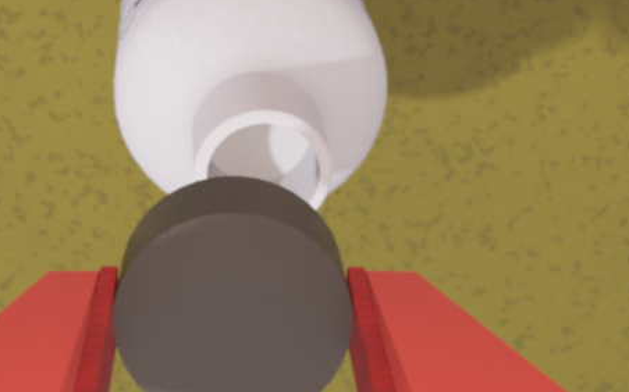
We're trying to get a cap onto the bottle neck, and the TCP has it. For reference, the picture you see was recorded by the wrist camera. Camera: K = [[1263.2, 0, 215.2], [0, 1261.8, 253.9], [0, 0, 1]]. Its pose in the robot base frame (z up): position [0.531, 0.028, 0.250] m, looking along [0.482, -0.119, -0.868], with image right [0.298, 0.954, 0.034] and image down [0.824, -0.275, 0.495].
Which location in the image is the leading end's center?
[231, 279]
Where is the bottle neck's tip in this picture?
[263, 175]
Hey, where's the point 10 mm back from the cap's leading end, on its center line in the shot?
[232, 318]
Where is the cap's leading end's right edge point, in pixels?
[342, 266]
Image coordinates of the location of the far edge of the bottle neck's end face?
[270, 235]
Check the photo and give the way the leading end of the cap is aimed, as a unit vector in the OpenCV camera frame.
[0.00, -0.40, 0.92]
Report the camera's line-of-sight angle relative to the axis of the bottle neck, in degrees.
26.5 degrees
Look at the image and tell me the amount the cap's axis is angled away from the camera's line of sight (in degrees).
24.6 degrees
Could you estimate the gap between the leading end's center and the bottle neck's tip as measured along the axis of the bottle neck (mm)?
38 mm
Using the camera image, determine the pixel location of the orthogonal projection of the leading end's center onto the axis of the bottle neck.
[285, 321]
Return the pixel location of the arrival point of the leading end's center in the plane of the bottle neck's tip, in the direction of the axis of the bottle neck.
[219, 138]
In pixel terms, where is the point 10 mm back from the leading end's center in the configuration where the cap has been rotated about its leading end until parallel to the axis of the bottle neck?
[236, 327]
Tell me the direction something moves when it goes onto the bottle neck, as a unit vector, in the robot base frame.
[0.00, 0.00, -1.00]
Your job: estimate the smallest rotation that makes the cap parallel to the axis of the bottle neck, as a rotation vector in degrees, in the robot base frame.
[0, 7, 0]
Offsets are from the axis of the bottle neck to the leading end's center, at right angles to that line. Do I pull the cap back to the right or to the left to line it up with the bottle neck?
right
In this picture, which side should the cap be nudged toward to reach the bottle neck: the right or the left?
It should be nudged toward the right.
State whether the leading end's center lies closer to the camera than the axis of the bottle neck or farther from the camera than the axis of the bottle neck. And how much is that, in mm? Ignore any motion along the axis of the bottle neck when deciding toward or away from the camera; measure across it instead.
Closer, 6 mm
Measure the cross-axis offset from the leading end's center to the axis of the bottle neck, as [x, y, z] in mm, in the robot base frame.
[7.4, 4.2, 0.0]
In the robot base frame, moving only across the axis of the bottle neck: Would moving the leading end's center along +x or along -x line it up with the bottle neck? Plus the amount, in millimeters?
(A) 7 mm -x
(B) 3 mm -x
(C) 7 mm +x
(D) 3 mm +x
C
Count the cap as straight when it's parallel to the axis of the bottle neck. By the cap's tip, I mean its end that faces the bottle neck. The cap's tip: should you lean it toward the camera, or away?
toward
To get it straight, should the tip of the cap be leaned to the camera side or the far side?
Lean it 6.4° to the camera side.
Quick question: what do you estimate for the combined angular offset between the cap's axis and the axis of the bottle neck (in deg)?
6.6 degrees
